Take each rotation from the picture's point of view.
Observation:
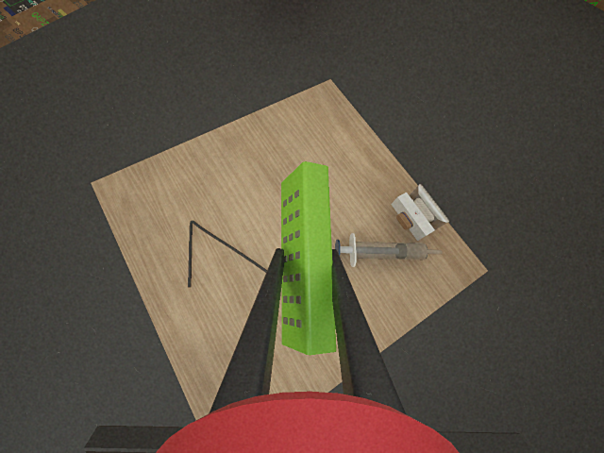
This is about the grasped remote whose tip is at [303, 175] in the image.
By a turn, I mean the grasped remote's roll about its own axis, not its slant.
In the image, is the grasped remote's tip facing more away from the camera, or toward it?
Away
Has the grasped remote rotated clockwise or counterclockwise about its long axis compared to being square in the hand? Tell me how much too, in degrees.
Clockwise, 26 degrees
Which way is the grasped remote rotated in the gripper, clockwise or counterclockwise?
Clockwise
